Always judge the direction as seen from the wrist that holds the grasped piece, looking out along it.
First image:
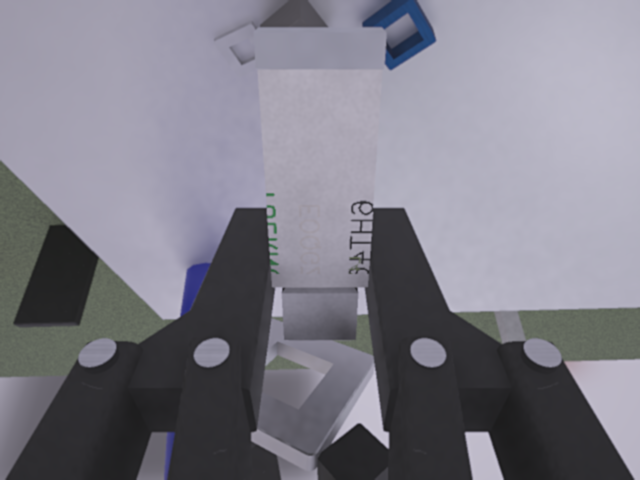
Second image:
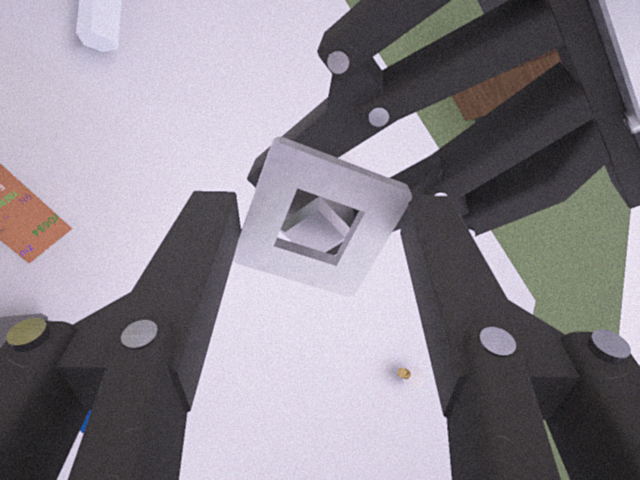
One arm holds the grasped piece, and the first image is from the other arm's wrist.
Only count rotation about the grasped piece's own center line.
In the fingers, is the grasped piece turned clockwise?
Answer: Yes

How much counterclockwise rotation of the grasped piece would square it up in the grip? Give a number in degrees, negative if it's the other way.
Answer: 21
